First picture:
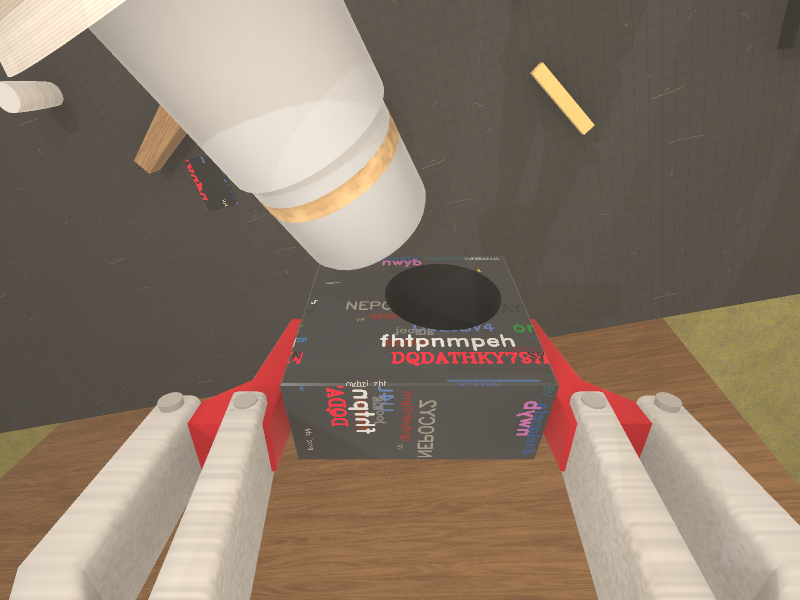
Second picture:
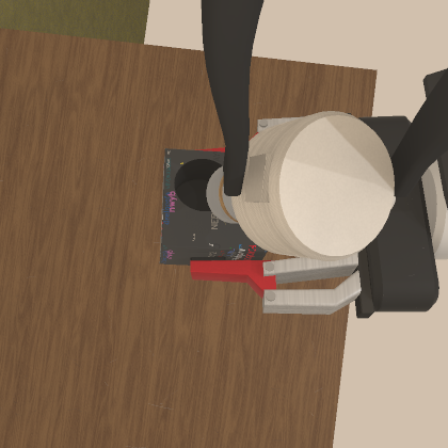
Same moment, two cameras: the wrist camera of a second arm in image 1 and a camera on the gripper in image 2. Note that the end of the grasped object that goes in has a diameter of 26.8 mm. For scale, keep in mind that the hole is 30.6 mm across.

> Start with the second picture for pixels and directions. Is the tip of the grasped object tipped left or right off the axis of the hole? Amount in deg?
23.1° left

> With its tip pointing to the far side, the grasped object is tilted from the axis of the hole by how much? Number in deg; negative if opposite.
20.0

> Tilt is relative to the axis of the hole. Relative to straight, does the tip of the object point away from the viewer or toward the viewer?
away

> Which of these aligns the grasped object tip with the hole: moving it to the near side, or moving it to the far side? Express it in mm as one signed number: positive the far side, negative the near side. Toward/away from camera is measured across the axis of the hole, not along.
15.0
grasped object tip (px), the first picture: (366, 219)
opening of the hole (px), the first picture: (442, 293)
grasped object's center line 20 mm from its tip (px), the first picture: (311, 138)
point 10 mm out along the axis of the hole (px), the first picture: (445, 260)
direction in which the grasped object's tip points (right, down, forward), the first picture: [0.40, 0.53, 0.75]
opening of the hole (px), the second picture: (203, 184)
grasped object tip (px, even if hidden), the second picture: (232, 193)
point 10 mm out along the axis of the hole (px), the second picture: (206, 174)
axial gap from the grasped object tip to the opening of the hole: 25.4 mm
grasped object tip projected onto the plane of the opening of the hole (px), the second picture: (223, 217)
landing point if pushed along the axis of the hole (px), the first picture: (372, 317)

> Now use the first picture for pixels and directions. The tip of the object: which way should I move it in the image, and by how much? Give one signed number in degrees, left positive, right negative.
23.2°

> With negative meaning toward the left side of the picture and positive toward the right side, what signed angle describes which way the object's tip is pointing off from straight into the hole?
+23.2°
